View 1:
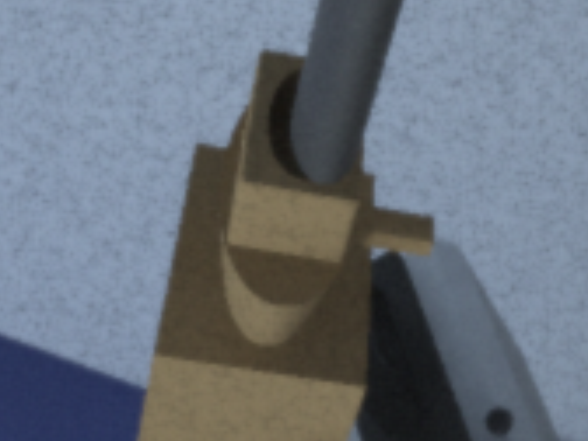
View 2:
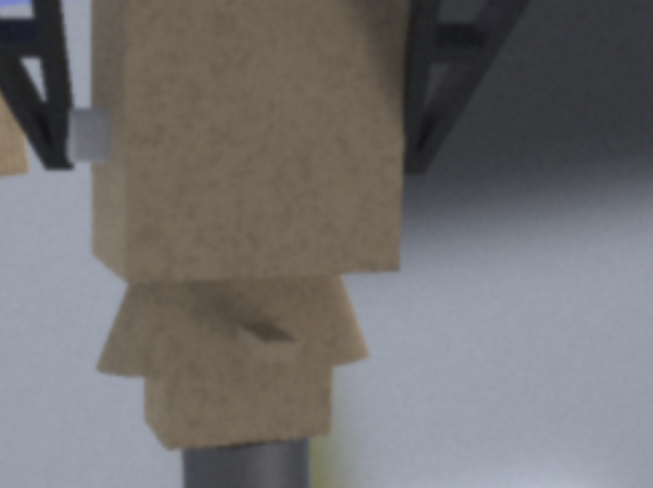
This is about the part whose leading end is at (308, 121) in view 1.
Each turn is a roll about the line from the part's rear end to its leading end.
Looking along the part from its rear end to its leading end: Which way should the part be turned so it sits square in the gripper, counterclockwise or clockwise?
Clockwise
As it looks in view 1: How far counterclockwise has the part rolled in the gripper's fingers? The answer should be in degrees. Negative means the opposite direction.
-18
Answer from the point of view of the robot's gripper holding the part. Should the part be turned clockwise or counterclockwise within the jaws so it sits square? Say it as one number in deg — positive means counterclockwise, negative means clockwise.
-18
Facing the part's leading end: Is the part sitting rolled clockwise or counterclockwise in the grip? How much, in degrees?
18° clockwise
